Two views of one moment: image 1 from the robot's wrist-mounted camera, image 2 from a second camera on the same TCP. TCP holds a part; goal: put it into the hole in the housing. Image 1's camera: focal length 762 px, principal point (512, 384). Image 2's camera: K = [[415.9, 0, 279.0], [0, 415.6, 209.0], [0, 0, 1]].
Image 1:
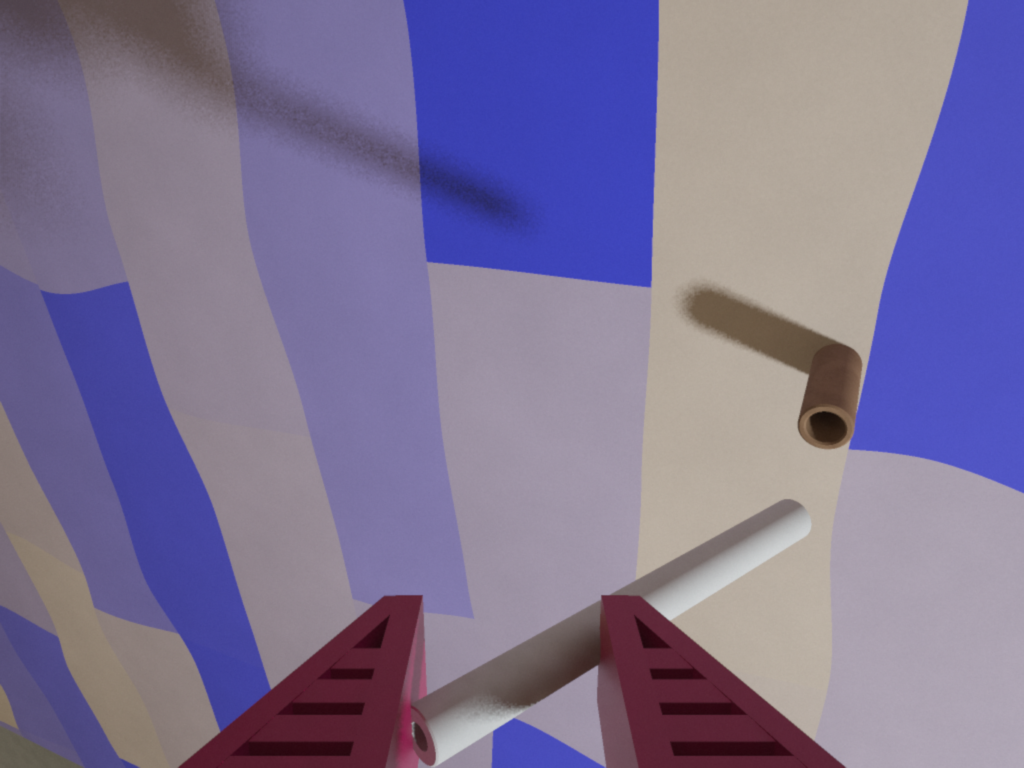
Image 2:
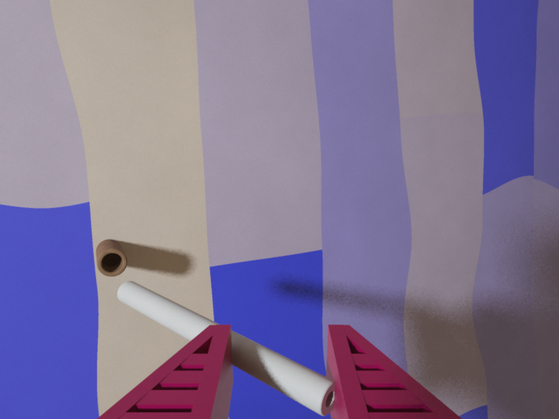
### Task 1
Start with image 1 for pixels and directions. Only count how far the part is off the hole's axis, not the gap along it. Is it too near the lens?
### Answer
Yes
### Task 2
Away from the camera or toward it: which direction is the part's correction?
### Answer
Away from the camera.
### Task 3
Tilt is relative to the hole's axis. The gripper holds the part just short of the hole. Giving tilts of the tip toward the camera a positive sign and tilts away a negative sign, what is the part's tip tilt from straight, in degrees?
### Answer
-9°
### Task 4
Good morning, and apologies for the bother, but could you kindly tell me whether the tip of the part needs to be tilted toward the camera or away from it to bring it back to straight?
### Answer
Toward
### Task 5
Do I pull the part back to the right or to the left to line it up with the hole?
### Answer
right
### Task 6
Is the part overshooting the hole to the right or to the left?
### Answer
left
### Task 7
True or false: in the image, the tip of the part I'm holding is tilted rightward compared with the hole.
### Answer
True
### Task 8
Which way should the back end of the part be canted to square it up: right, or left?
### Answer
It should be canted right.
